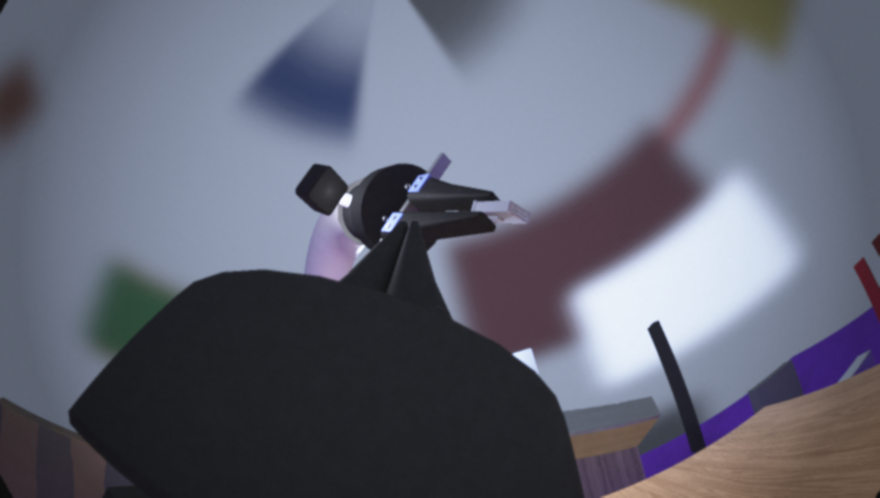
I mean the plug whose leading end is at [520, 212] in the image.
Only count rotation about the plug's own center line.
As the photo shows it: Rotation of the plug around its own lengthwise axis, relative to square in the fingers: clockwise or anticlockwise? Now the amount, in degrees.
Anticlockwise, 16.9°
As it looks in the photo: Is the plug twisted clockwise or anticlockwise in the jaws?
Anticlockwise
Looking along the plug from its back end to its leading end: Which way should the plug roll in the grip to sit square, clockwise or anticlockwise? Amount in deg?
Anticlockwise, 16.9°
